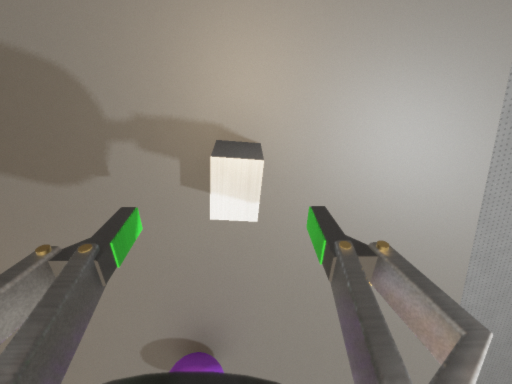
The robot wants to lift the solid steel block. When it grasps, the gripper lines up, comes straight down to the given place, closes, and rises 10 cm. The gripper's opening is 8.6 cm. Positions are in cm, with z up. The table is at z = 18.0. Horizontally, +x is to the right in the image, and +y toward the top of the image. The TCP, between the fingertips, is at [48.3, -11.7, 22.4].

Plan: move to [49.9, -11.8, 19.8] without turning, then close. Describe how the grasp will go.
It's held firmly, and lifts cleanly.

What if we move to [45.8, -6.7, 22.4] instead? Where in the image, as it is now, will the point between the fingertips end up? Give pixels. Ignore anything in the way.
[158, 120]

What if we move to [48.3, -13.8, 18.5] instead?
[229, 212]

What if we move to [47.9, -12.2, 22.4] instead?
[217, 225]
